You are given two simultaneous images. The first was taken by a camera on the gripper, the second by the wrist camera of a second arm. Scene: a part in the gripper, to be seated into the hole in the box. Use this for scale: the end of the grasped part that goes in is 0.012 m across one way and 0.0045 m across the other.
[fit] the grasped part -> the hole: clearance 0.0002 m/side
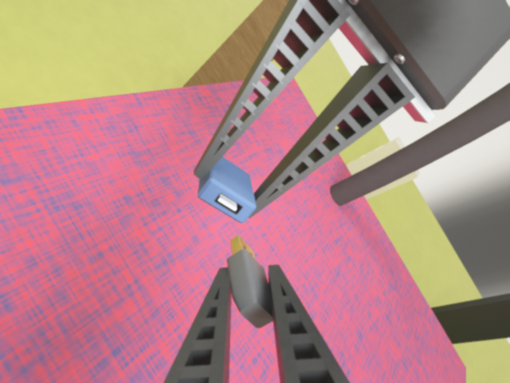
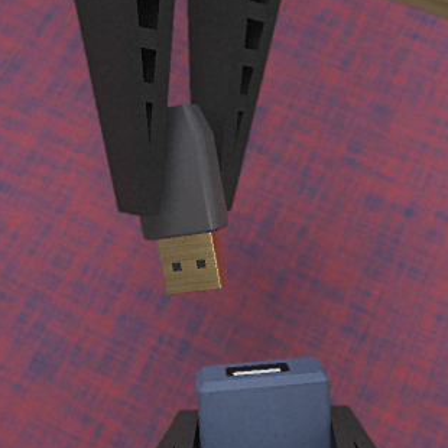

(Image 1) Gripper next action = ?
Tilt the part's rear end 4.7° left and 4.8° to the near side, pivoting on its tip. Turn it 19.7° counterclockwise, as seen from its rear end. Shift the part 5 mm left and 12 mm to the near side. Then push it straight in.
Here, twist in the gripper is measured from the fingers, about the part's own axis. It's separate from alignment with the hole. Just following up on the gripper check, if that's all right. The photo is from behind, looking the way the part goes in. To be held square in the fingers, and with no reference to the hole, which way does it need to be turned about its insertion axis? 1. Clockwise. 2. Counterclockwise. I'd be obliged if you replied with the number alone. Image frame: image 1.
1
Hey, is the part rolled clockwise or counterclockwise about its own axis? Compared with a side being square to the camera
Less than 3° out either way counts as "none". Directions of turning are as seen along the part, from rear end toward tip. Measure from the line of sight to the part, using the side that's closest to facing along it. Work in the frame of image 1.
counterclockwise
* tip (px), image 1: (241, 245)
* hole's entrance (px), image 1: (228, 204)
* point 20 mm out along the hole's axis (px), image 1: (229, 227)
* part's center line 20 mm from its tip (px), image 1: (249, 279)
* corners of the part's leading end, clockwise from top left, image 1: (229, 239), (238, 234), (253, 250), (244, 255)
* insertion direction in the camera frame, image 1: [-0.09, -0.44, 0.89]
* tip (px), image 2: (197, 289)
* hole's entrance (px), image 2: (257, 369)
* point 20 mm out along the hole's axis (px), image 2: (252, 273)
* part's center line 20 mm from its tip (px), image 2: (180, 194)
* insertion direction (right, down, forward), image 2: [0.04, 0.99, 0.15]
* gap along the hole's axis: 16 mm
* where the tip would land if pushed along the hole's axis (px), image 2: (202, 363)
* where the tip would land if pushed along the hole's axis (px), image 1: (239, 225)
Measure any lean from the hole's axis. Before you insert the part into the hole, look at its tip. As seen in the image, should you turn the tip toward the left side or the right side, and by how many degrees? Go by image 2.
The left side, 6.7 degrees
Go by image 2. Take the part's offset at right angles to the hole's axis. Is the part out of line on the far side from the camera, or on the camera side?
On the far side from the camera, 6 mm.
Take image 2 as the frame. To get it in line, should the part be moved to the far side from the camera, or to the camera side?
To the camera side, 6 mm.
